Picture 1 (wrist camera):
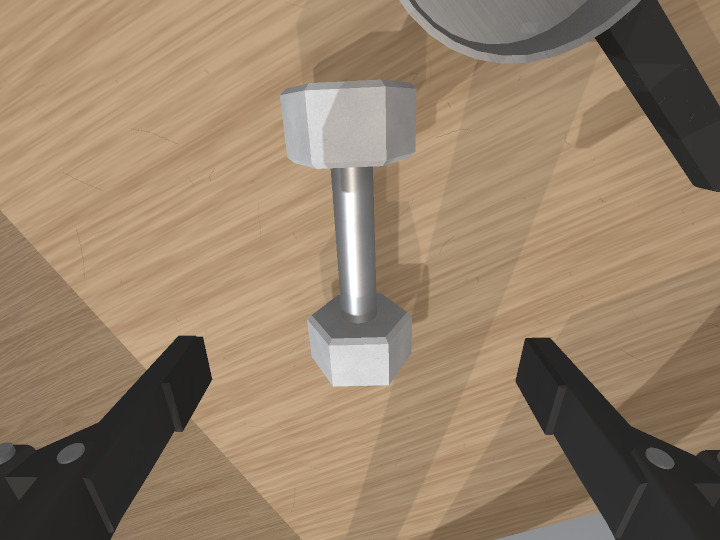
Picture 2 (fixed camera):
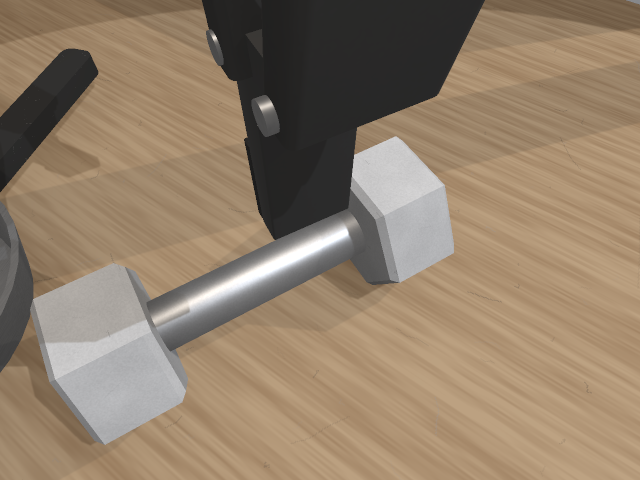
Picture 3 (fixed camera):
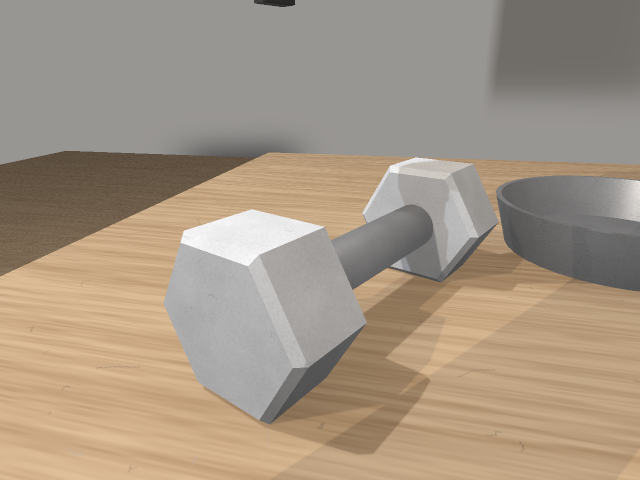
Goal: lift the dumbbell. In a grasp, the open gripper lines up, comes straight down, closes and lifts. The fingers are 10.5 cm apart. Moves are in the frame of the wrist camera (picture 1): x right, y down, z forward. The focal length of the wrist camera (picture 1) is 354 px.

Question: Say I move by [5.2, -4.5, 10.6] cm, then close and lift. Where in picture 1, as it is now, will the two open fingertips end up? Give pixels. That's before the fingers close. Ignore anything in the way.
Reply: [360, 246] and [525, 246]

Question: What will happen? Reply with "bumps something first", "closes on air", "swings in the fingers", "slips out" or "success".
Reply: bumps something first

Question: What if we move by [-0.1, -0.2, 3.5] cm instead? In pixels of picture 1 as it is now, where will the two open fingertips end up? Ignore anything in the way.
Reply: [240, 333] and [480, 334]

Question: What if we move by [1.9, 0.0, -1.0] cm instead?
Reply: [254, 366] and [594, 368]

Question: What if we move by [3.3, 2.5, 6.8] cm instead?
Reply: [325, 372] and [523, 373]

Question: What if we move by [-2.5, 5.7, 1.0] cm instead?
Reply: [152, 506] and [437, 509]

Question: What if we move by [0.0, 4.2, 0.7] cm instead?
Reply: [216, 470] and [510, 472]
